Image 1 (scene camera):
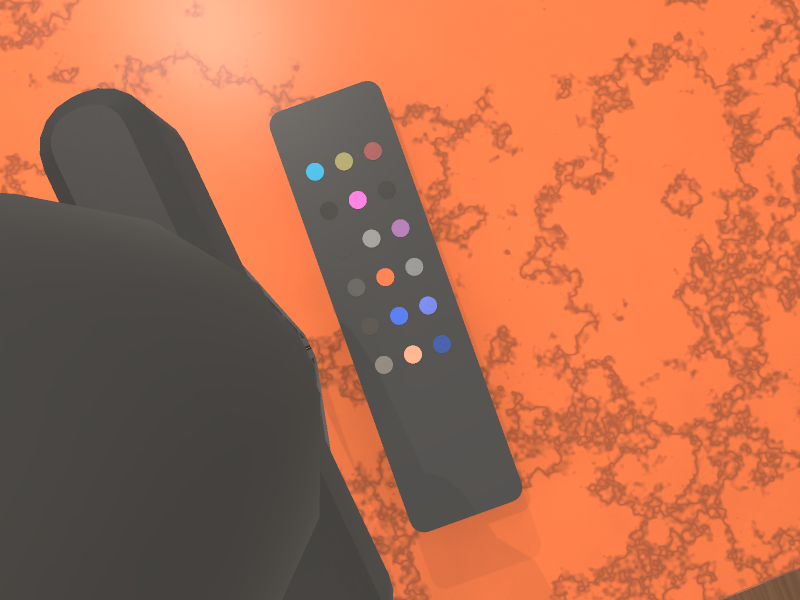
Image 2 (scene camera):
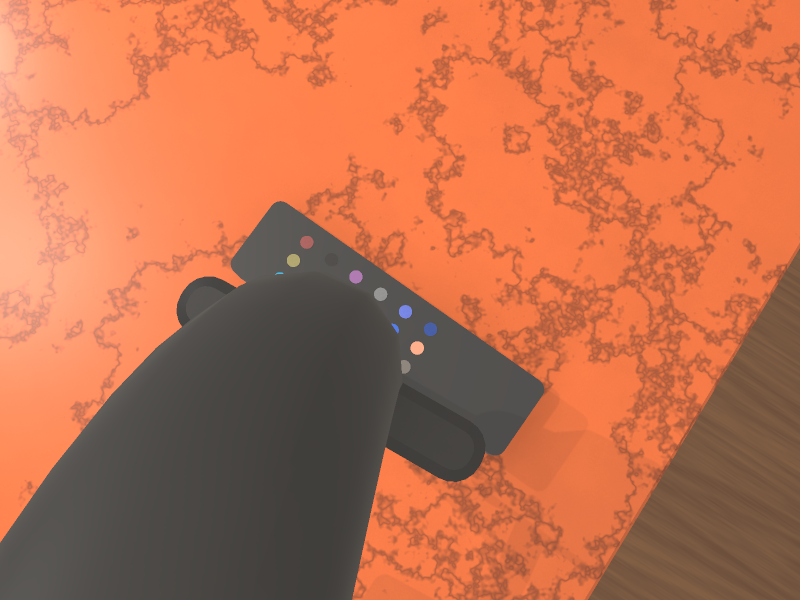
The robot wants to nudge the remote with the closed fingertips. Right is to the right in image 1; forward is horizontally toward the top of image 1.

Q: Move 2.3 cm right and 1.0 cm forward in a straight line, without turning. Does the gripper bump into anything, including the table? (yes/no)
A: yes
